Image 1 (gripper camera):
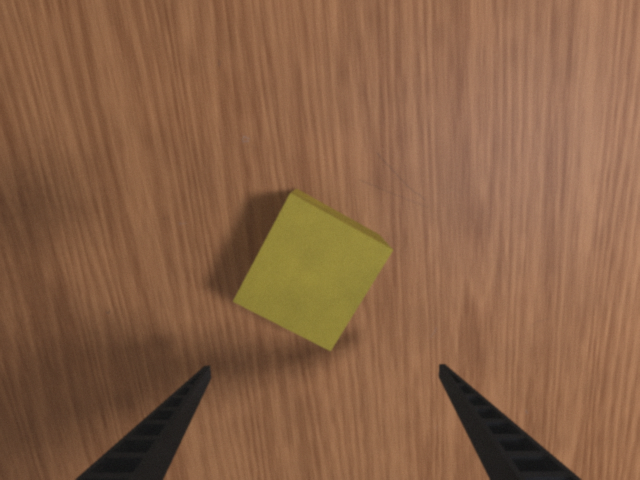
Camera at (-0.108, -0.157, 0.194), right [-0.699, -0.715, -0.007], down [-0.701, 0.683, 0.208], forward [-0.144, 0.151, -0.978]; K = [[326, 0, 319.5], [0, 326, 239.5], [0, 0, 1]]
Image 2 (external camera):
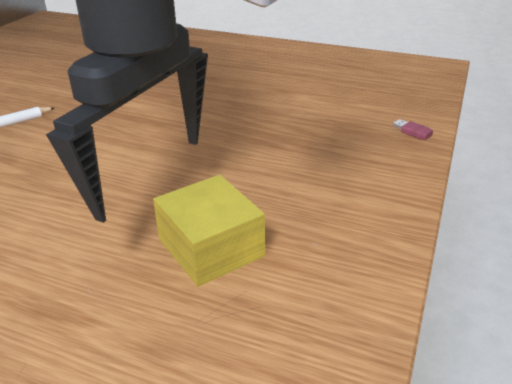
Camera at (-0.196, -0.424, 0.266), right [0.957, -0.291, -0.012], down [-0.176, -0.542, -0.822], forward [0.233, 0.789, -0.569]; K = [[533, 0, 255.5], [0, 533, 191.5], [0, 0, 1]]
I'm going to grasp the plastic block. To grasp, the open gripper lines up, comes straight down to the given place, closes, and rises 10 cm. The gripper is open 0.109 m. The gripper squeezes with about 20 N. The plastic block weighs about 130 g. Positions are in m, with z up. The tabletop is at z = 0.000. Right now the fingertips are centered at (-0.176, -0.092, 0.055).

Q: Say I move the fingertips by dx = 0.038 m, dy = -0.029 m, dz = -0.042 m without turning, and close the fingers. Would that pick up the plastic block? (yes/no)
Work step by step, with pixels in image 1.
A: Open fingertips: (219, 253) and (409, 251)
Their height above the table: 0.013 m
Way in: clear.
The fingers overlap it by 0.026 m from their tips.
Width at the pads: 0.069 m
Once gripped, the pads press on it about 25° from head-on.
Weight: about 130 g
Center of mass: (312, 265), 0.007 m horizontally from the middle of where it's gripped
The pads can hold that.
Answer: yes
